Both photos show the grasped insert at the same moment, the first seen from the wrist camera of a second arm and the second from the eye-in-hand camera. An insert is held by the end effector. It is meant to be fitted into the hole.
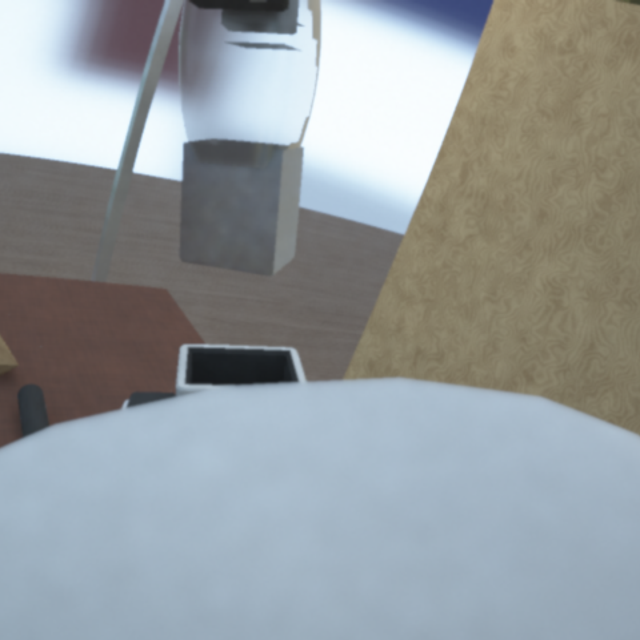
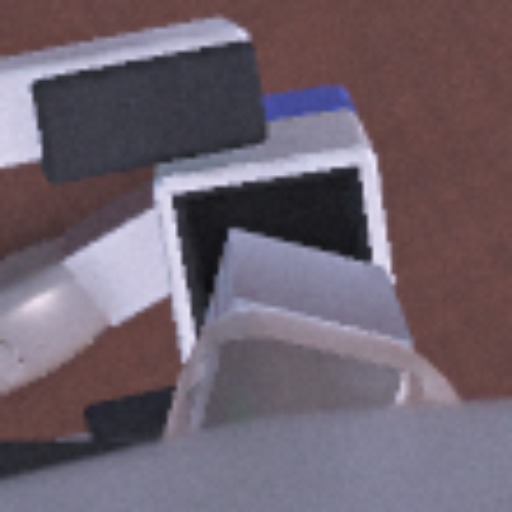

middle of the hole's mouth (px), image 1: (241, 365)
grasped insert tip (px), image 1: (238, 260)
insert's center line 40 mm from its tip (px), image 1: (253, 19)
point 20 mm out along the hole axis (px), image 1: (248, 260)
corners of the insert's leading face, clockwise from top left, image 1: (182, 262), (210, 247), (291, 260), (271, 276)
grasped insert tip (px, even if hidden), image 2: (279, 347)
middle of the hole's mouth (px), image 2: (283, 295)
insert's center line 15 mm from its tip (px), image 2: (288, 412)
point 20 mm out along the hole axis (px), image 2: (294, 366)
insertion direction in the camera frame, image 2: [-0.08, -0.35, 0.93]
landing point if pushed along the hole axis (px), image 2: (269, 277)
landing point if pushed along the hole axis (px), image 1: (231, 367)
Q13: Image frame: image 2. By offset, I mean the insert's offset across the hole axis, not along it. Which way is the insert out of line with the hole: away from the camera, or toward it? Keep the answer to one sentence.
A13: It is out of line toward the camera.
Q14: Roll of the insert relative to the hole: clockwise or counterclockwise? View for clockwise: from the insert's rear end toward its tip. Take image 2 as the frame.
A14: clockwise
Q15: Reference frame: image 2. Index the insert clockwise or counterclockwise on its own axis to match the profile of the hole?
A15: counterclockwise
